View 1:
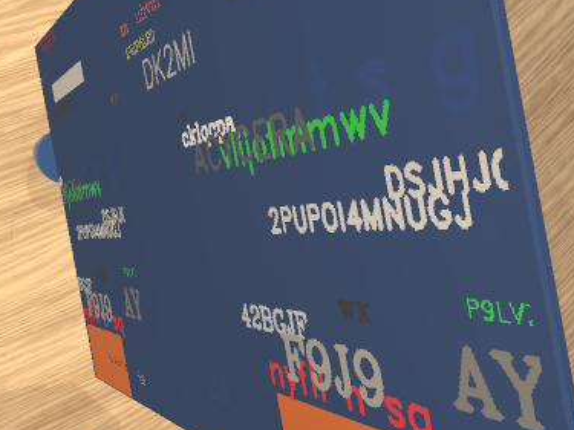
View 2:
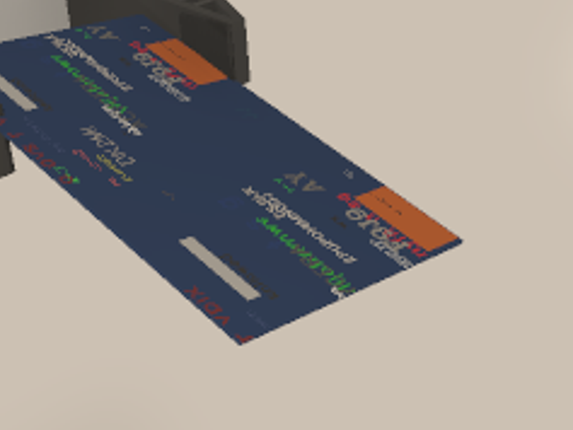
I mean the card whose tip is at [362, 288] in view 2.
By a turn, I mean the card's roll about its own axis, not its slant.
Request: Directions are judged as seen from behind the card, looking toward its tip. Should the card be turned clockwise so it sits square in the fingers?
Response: yes
